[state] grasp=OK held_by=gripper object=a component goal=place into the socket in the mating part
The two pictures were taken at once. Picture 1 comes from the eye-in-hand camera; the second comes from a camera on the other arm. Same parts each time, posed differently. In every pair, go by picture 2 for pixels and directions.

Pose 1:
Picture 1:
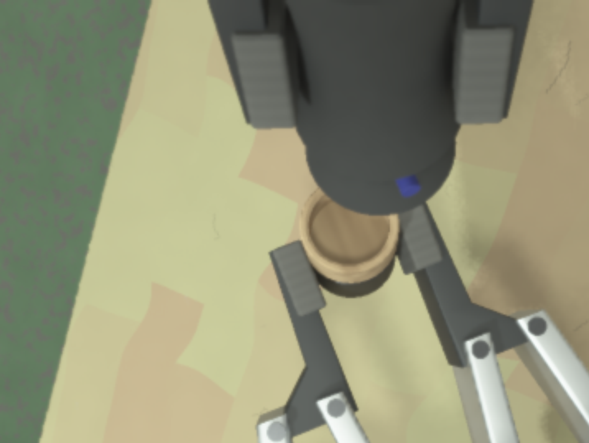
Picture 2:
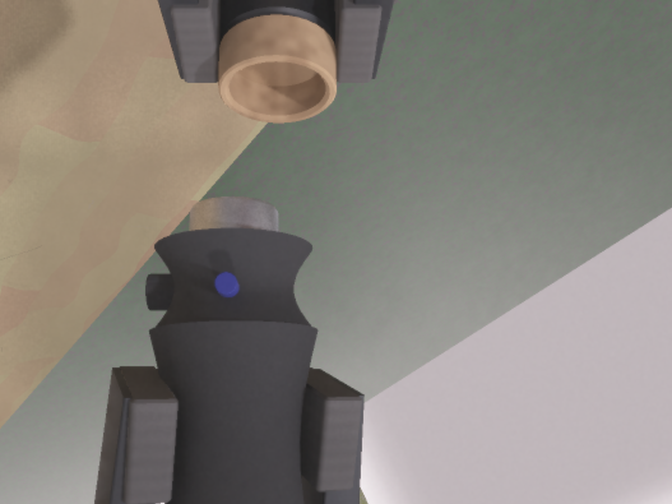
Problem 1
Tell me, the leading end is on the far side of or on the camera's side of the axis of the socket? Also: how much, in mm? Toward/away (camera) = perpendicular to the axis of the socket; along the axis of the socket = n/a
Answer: far side, 1.4 mm
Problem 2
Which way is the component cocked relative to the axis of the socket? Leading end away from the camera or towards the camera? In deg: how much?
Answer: towards, 4°
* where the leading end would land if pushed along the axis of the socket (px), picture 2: [236, 96]
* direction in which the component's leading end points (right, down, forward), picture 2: [-0.02, -0.99, 0.16]

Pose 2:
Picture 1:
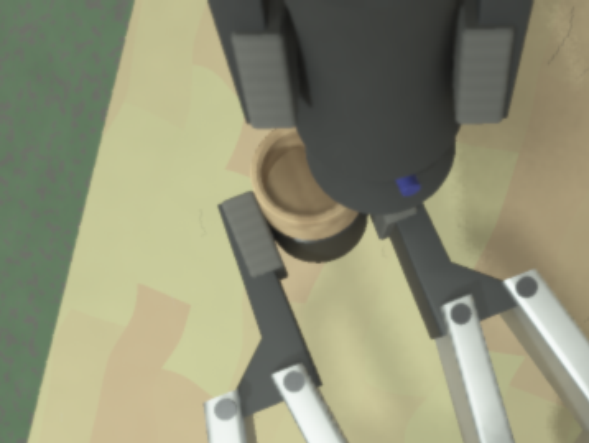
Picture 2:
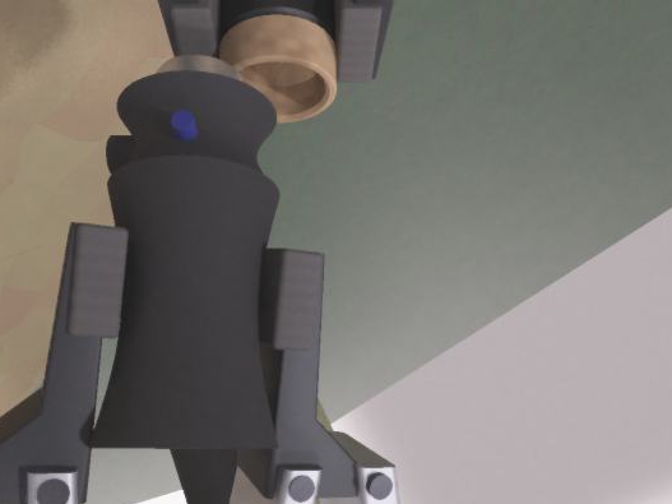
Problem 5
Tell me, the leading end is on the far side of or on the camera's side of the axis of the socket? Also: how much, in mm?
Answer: camera's side, 3.1 mm
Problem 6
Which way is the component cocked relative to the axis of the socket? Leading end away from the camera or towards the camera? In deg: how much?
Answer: 0°
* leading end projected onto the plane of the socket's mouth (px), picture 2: [199, 79]
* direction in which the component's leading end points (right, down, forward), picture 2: [0.00, -0.97, 0.23]

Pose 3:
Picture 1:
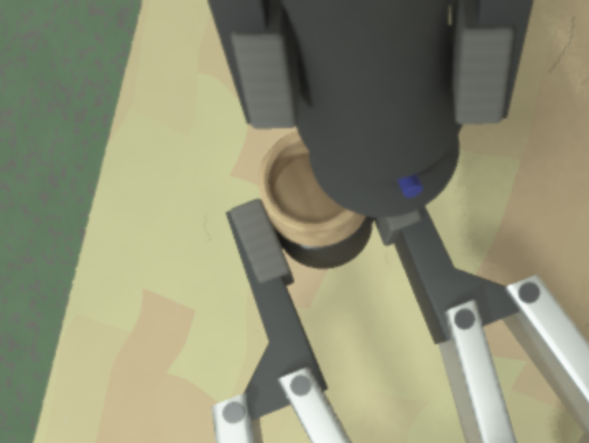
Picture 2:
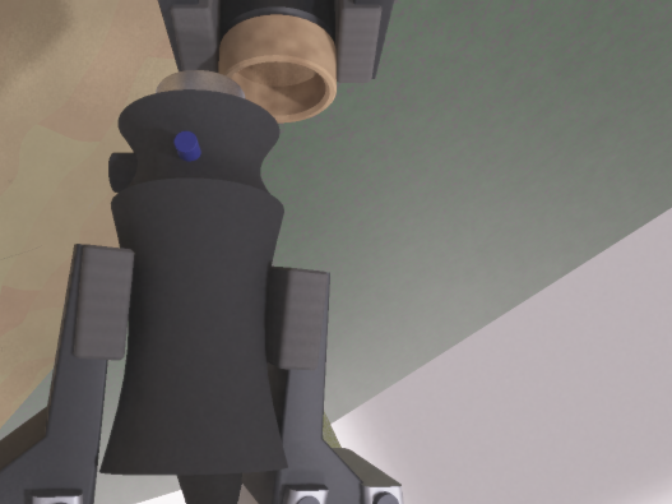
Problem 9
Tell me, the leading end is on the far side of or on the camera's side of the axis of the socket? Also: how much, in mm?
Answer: camera's side, 4.0 mm
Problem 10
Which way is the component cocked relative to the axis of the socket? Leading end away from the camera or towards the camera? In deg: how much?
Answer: towards, 2°
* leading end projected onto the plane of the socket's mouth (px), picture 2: [201, 77]
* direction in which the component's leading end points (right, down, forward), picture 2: [-0.02, -0.98, 0.20]

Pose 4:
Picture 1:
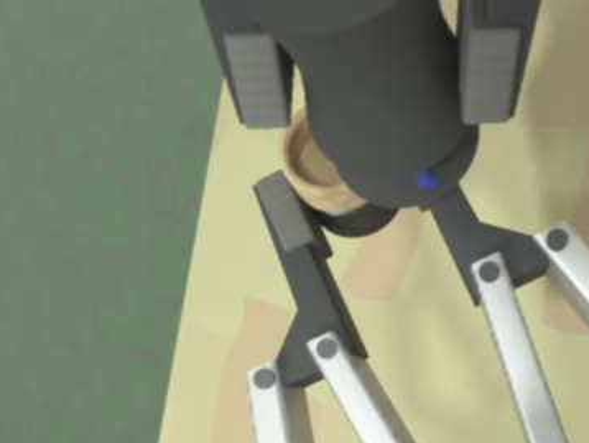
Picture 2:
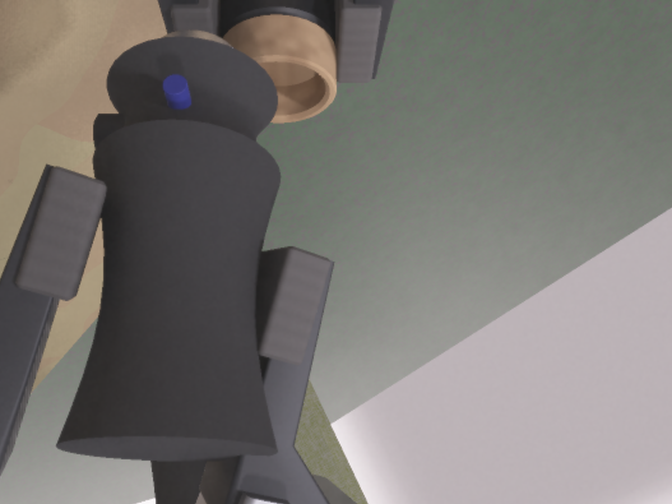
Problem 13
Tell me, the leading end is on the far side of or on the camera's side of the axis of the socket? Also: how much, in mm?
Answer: camera's side, 9.7 mm
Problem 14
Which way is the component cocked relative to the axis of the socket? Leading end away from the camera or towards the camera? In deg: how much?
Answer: away, 6°
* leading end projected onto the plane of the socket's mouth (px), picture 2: [196, 58]
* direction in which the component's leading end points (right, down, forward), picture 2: [0.00, -0.94, 0.33]

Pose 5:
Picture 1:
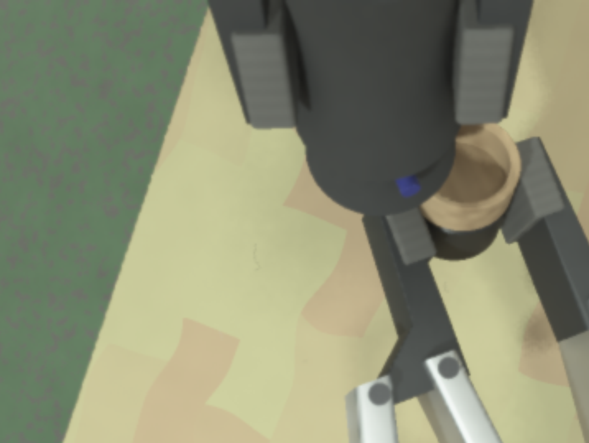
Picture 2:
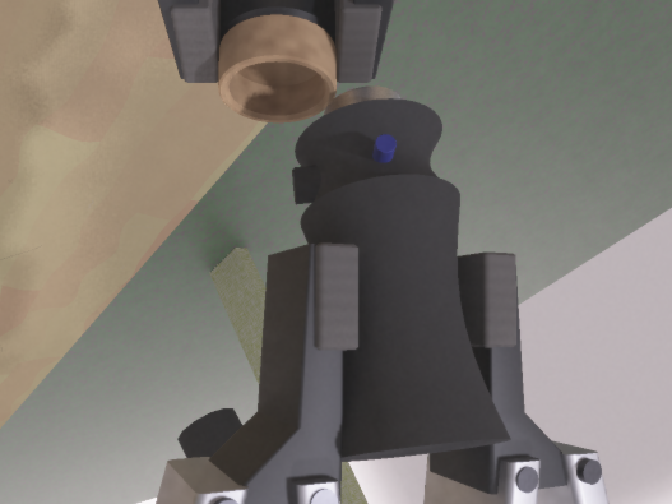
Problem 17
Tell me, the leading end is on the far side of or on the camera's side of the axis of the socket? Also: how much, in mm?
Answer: far side, 5.2 mm
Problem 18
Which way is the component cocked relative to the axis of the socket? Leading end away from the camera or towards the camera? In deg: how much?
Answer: away, 3°
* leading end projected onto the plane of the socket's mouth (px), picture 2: [362, 105]
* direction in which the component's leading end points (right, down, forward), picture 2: [-0.11, -0.95, 0.29]

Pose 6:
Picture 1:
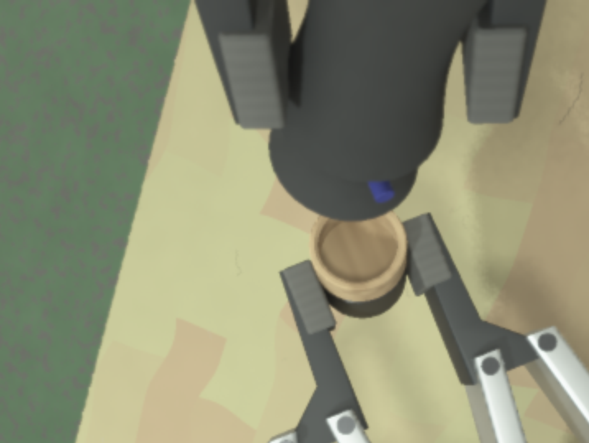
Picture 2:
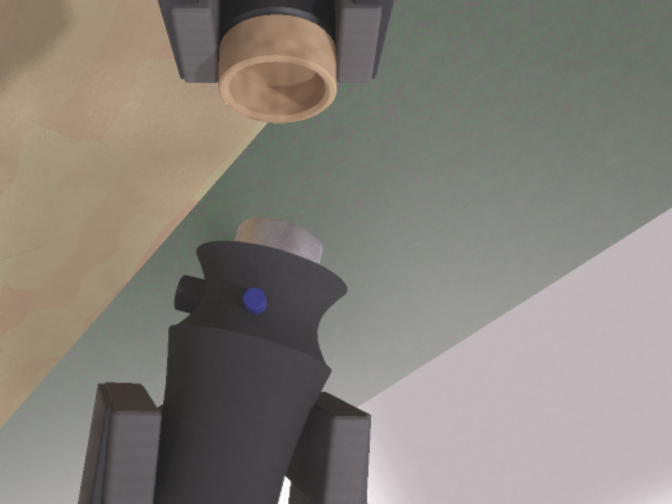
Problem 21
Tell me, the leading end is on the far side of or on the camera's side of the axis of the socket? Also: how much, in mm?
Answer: far side, 3.8 mm
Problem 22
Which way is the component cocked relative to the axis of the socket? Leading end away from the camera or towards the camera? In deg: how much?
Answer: away, 1°
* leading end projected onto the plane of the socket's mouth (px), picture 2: [282, 104]
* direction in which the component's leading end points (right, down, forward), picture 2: [0.24, -0.94, 0.24]
